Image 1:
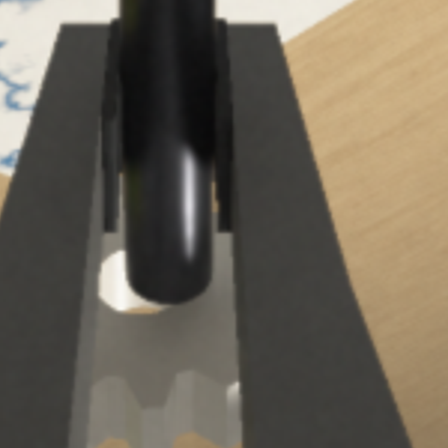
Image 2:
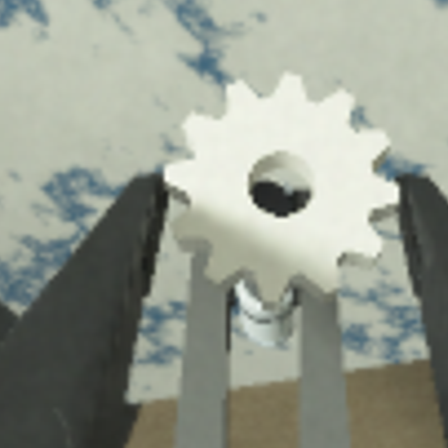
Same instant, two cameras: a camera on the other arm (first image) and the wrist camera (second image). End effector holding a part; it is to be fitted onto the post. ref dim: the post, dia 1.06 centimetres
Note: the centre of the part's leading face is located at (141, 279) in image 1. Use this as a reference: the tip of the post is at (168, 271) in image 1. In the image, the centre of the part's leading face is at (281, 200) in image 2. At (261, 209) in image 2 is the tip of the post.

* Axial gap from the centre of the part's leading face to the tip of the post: 2.2 mm
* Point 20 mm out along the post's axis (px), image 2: (259, 176)
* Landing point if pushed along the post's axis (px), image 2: (281, 203)
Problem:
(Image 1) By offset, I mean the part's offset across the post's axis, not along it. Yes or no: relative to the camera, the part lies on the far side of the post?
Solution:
Yes
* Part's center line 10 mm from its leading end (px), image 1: (142, 339)
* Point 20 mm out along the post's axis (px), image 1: (169, 389)
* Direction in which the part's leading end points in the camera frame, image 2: [0.00, 0.33, 0.95]
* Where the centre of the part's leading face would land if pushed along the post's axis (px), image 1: (141, 265)
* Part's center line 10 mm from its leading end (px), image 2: (281, 183)
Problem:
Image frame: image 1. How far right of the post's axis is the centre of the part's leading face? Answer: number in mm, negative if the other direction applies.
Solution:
-3.3
